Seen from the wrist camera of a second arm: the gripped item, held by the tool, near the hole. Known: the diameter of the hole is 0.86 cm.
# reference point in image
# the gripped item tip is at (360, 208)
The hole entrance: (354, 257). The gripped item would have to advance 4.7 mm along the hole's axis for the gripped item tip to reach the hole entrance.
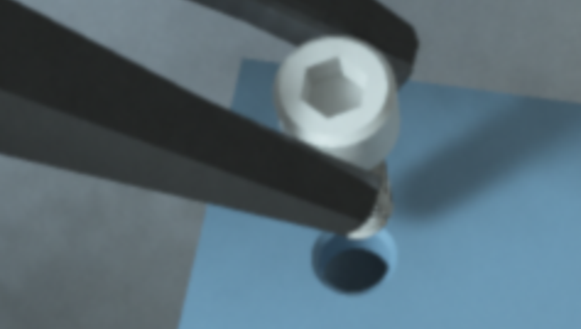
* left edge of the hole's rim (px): (318, 261)
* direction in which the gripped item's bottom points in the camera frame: [0.00, 0.27, 0.96]
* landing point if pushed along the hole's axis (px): (362, 228)
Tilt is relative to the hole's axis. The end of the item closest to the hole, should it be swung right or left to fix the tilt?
It should be swung left.
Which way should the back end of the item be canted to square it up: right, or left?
It should be canted right.
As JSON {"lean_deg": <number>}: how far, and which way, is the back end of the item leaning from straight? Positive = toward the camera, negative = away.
{"lean_deg": 4.5}
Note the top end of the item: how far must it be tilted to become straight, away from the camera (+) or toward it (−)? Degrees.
4.5°
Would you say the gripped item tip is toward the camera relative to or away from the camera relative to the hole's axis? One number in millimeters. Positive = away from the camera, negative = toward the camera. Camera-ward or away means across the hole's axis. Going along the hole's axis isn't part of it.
+3.7
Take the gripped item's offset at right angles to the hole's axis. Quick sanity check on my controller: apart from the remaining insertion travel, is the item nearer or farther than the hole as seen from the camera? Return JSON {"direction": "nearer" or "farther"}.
{"direction": "farther"}
